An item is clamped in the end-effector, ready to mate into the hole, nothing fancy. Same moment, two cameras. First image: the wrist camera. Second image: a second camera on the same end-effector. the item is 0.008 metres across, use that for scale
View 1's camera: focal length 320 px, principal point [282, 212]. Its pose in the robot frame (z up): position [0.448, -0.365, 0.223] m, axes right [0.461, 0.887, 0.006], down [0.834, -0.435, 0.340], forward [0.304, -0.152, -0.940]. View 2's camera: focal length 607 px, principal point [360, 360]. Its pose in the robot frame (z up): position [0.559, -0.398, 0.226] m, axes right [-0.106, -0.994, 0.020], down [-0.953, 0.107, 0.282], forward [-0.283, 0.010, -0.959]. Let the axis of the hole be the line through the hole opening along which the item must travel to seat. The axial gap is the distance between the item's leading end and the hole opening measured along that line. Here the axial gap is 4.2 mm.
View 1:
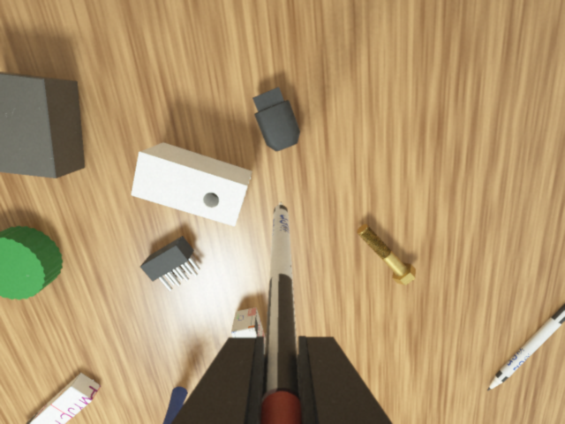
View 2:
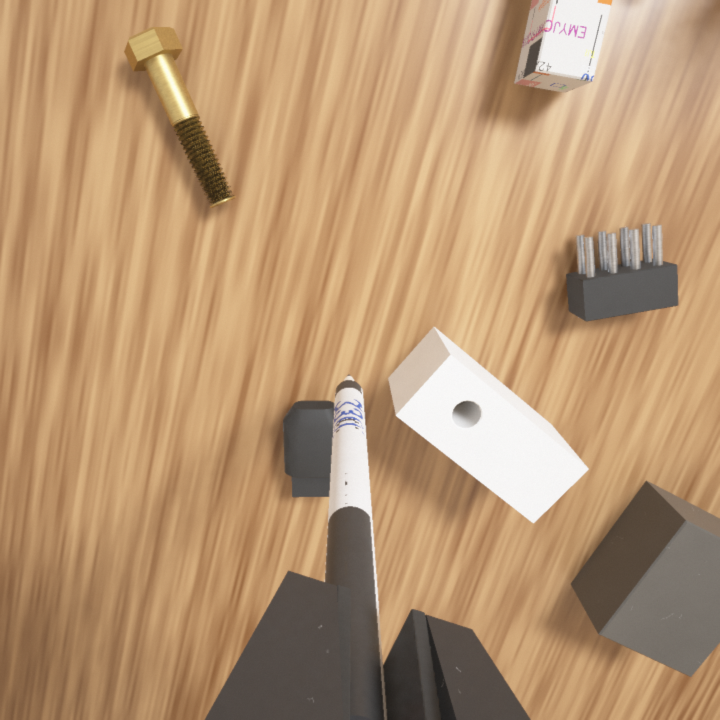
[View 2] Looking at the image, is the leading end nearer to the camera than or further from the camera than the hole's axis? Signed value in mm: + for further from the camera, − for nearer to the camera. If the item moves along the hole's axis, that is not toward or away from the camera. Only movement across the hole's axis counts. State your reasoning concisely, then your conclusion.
View 2: leading end at [348, 375], hole at [466, 414]
View 1: leading end at [280, 202], hole at [211, 199]
Let g be the gap along the axis, d the offset away from view 2's camera, and s the offset to the right in view 2
s ≈ -32.9 mm
In view 2 it looks -27.1 mm out along the axis: 0.41 g + 0.89 d + 0.18 s = -27.1
In view 1 it looks -21.0 mm out along the axis: 0.37 g - 0.27 d + 0.89 s = -21.0
Solving: g = 3.8 mm, d = -25.5 mm
So: -25.5

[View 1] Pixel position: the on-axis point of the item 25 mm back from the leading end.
[280, 217]

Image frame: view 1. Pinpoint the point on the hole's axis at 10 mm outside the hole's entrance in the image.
[207, 205]

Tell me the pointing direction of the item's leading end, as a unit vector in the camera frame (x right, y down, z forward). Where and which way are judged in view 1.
[-0.01, -0.34, 0.94]

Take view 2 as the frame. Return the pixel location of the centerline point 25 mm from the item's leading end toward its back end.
[349, 403]

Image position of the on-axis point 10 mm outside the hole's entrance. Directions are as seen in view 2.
[472, 426]

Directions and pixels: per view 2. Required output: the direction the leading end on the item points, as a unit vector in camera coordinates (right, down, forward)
[-0.02, -0.28, 0.96]

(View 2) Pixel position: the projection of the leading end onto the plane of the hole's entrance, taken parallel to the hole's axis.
[348, 371]

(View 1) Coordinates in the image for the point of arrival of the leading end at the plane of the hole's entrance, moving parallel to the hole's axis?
[280, 199]
